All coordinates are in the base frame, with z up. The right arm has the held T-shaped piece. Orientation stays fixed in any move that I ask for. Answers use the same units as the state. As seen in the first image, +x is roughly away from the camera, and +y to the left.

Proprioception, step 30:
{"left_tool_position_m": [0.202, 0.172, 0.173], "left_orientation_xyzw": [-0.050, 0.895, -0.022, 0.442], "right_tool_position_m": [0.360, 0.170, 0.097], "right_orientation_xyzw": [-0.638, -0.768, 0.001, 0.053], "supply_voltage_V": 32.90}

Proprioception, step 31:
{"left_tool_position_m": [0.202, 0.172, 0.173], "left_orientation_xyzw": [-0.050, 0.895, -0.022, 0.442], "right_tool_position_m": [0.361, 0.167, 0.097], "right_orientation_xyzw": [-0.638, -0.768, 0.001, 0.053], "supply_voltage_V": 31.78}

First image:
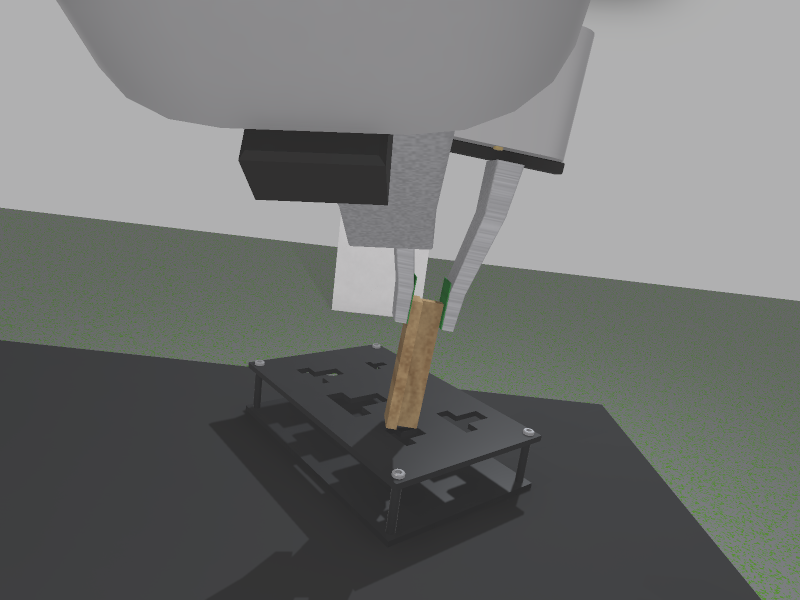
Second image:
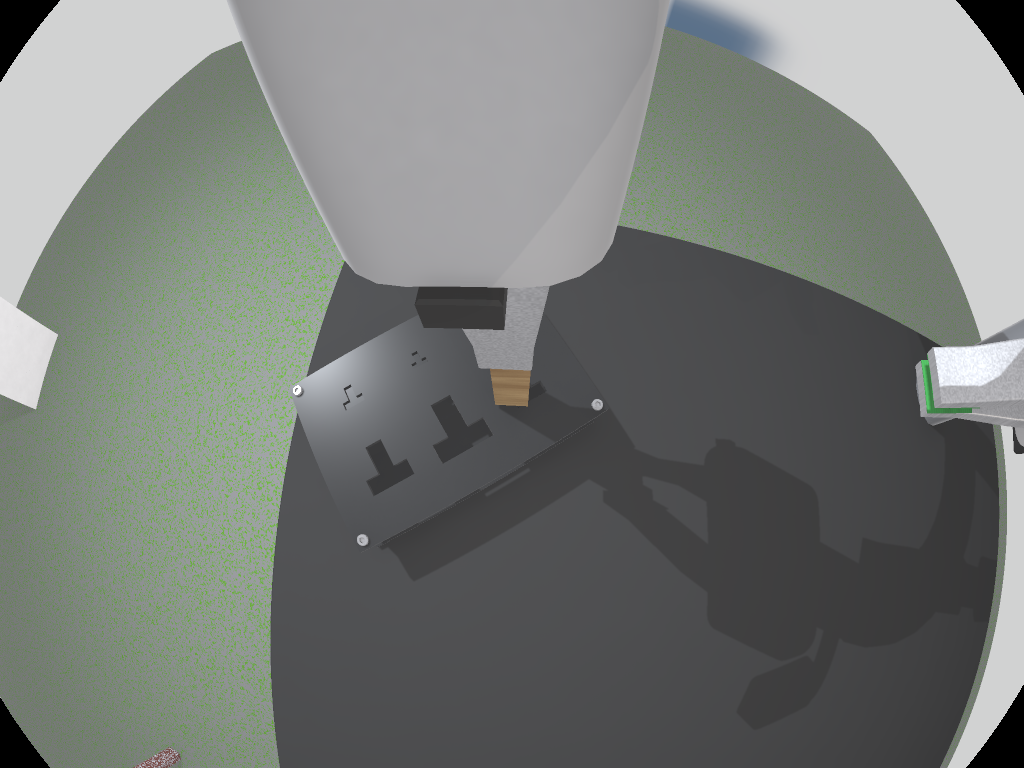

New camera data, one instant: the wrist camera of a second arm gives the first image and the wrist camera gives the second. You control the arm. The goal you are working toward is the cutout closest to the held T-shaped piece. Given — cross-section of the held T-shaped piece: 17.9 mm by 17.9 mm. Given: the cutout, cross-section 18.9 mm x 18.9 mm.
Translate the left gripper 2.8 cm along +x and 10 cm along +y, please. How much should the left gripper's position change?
[0.028, 0.100, 0.000]
